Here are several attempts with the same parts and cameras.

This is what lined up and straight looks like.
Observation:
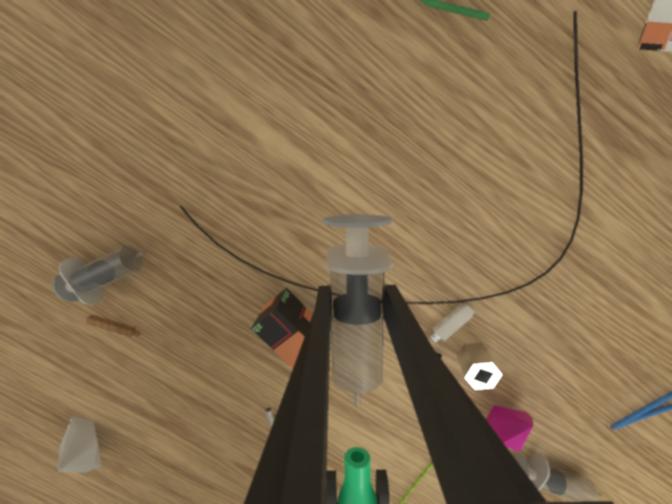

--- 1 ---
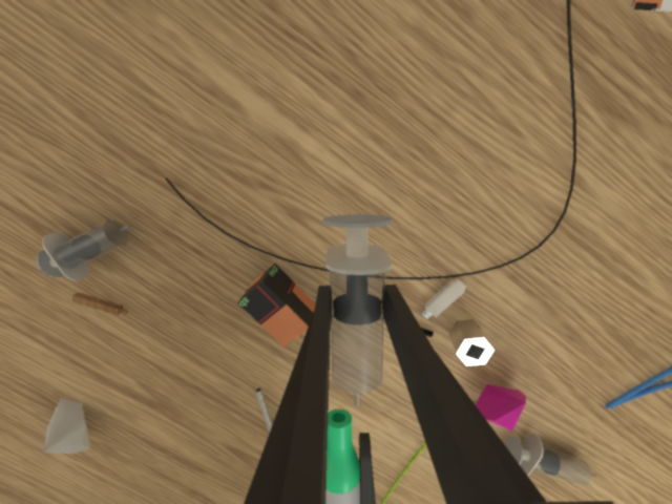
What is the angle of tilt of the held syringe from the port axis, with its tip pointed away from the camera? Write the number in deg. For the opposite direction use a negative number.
0
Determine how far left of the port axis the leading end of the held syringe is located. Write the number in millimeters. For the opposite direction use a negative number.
-8.7
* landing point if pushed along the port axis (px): (357, 416)
